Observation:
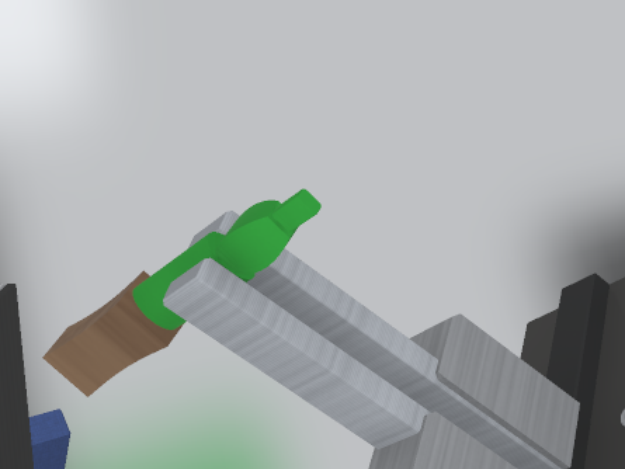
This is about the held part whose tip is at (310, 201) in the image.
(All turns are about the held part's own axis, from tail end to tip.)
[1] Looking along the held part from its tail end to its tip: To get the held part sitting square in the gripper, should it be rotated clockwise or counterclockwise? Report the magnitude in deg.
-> clockwise, 10°
